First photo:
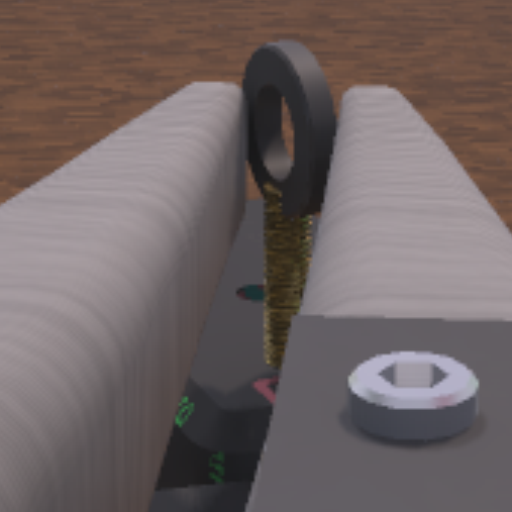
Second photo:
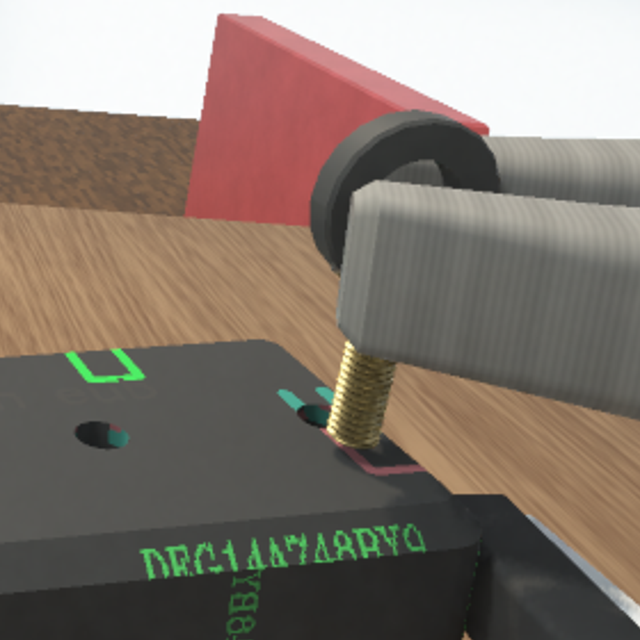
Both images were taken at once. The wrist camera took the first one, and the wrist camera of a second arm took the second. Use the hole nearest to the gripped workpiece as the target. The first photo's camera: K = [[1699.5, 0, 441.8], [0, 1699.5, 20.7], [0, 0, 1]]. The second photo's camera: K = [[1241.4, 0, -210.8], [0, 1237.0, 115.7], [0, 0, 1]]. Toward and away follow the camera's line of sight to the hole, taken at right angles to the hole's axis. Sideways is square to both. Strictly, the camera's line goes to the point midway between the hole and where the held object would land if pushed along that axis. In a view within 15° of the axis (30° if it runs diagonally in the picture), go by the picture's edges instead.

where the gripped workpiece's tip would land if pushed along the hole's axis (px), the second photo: (349, 453)
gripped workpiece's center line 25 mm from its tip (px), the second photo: (418, 147)
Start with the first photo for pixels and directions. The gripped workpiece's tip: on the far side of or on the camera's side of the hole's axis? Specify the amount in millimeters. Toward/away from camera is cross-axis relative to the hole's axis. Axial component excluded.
camera's side, 1.4 mm
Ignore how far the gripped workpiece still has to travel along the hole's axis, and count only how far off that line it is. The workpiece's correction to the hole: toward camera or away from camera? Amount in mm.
Away from camera, 1.4 mm.
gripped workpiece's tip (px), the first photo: (287, 359)
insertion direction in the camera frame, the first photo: [-0.03, 0.98, 0.21]
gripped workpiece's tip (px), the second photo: (352, 436)
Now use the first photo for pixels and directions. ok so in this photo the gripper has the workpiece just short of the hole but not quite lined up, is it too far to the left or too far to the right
too far to the left
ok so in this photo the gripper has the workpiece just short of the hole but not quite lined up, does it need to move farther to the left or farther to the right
farther to the right
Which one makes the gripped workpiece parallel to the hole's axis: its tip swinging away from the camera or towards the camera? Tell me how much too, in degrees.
towards, 4 degrees
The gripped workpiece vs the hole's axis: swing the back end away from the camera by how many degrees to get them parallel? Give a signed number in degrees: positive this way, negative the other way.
4
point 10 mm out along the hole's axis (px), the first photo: (356, 258)
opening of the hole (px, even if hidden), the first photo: (354, 370)
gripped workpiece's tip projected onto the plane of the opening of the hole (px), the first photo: (287, 376)
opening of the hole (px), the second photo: (324, 417)
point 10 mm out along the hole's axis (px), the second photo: (339, 310)
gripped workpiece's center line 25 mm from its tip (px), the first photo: (287, 76)
